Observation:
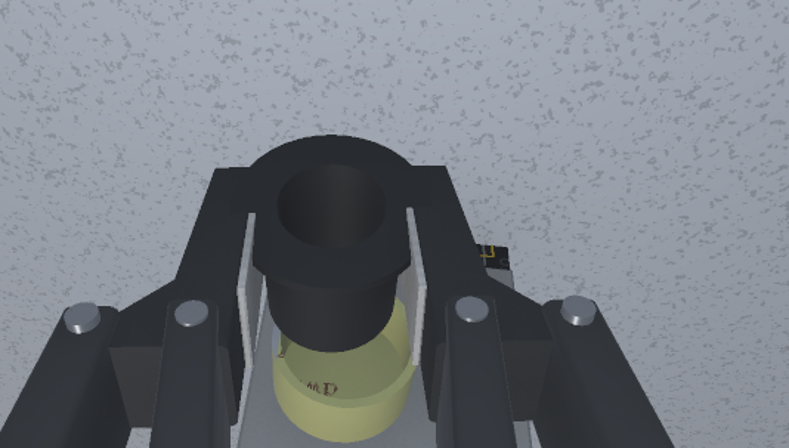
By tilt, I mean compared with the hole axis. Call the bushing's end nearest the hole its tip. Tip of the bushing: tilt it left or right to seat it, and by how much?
Left by 2°

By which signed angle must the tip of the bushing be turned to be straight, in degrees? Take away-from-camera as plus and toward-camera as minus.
-2°

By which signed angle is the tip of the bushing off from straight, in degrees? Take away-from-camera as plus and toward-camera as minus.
+2°

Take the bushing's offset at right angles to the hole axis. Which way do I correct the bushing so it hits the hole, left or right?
right

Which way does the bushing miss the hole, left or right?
left
